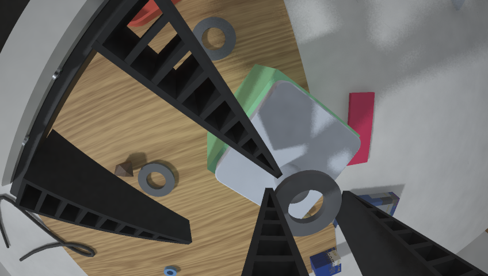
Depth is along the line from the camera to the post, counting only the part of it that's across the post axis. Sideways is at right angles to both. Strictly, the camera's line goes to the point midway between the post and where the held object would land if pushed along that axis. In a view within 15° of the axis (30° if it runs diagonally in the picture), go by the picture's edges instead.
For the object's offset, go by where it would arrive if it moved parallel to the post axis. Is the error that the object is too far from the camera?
Yes

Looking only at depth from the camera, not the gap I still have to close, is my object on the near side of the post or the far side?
It's on the far side.

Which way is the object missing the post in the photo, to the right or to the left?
It's missing it to the right.

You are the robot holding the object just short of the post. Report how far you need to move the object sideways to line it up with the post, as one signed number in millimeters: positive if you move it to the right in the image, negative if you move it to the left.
-2.2 mm

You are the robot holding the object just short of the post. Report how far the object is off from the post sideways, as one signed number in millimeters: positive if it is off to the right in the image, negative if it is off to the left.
+2.2 mm
